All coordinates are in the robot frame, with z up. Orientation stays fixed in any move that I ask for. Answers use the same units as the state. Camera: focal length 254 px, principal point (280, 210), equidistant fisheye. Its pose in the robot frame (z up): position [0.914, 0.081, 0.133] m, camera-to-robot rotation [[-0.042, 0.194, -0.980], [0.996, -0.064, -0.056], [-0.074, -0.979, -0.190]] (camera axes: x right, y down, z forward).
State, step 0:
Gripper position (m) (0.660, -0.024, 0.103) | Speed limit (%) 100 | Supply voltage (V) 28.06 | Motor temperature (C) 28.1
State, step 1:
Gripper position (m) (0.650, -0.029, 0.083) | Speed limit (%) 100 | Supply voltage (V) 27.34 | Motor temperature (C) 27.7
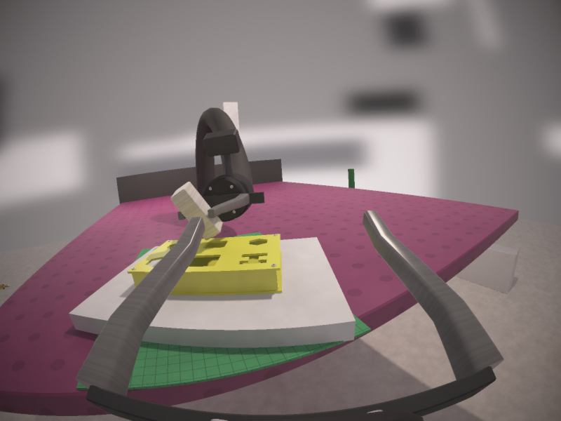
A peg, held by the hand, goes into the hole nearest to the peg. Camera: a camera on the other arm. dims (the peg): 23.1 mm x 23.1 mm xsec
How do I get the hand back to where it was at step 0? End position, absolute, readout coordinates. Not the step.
(0.660, -0.024, 0.103)
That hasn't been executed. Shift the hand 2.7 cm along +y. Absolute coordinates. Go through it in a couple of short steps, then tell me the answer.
Now at (0.650, -0.029, 0.083)
Move by (0.000, 0.027, 0.000)
x: 0.650 + 0.000 = 0.650
y: -0.029 + 0.027 = -0.002
z: 0.083 + 0.000 = 0.083
Final answer: (0.650, -0.002, 0.083)
